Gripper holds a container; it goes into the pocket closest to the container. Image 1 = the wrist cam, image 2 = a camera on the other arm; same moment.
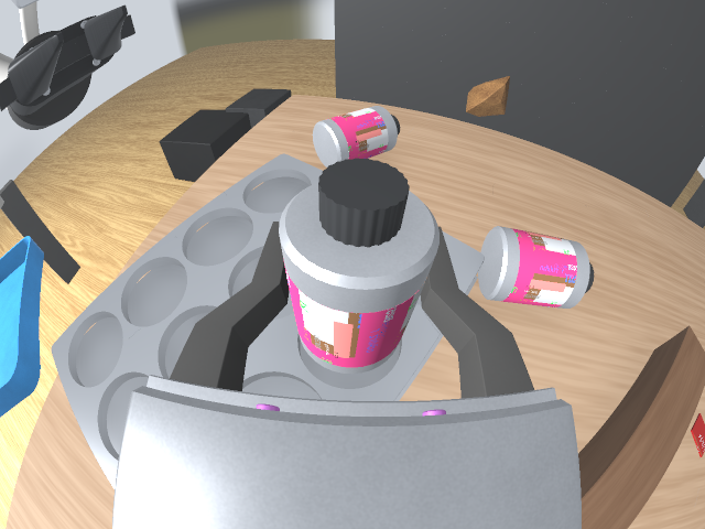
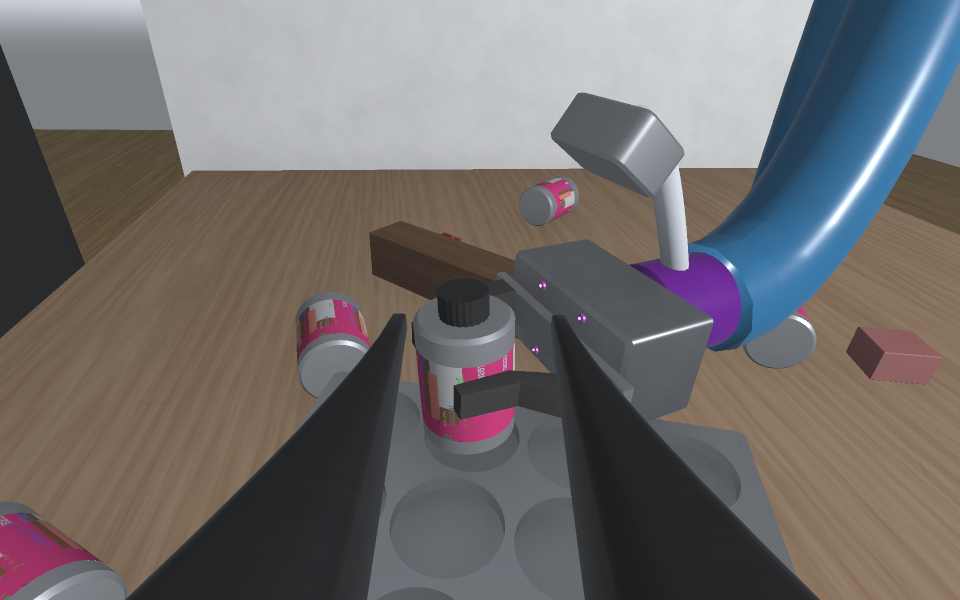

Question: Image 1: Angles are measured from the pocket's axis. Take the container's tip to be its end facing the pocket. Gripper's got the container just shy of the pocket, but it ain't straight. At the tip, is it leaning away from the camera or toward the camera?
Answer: Toward
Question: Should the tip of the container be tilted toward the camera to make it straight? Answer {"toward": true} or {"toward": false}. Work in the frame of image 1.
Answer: {"toward": false}
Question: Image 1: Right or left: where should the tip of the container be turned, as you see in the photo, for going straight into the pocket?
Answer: right
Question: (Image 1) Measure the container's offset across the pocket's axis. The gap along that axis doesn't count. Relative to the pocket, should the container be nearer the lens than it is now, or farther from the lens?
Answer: Nearer
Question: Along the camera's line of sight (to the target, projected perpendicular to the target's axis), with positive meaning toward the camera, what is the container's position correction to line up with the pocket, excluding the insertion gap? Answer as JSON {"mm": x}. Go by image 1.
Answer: {"mm": 2.0}
